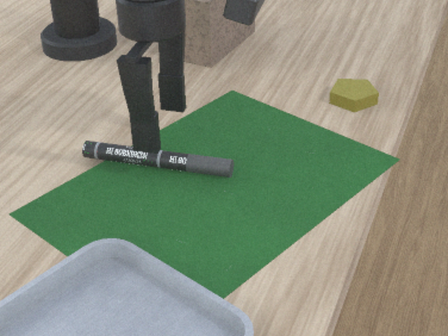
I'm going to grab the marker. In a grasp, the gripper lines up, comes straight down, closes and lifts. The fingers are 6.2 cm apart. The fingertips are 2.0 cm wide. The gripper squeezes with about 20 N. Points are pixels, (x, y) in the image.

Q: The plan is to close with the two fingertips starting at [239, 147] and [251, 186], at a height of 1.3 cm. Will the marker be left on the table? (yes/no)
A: yes
